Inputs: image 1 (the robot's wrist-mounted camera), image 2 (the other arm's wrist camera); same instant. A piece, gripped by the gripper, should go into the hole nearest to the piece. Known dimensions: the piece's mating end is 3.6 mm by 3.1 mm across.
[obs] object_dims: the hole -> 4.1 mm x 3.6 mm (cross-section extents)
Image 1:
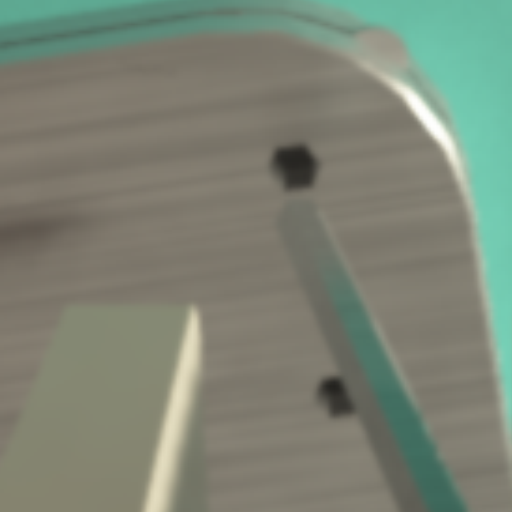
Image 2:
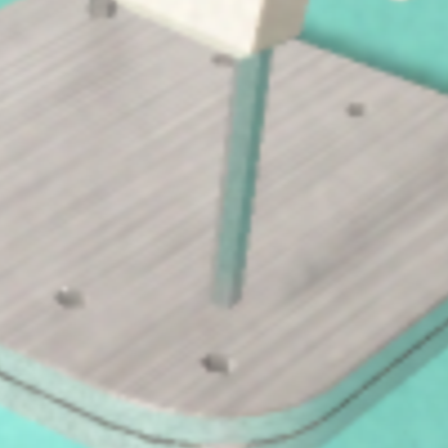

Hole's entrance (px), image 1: (294, 167)
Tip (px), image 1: (299, 219)
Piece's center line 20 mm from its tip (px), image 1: (348, 326)
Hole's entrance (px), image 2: (219, 363)
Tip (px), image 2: (224, 298)
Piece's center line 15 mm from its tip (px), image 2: (237, 188)
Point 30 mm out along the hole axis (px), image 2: (252, 107)
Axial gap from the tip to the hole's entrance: 8 mm
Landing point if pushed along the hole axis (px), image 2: (215, 364)
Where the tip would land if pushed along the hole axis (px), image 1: (300, 168)

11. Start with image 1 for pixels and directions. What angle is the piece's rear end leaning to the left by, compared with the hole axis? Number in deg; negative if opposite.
-9.2

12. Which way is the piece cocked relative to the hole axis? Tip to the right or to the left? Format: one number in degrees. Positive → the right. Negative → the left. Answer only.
-9.2

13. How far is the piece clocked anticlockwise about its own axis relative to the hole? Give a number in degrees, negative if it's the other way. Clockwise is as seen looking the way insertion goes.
-8.5

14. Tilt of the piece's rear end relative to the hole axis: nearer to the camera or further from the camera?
Nearer

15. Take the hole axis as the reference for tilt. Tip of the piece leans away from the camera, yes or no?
Yes
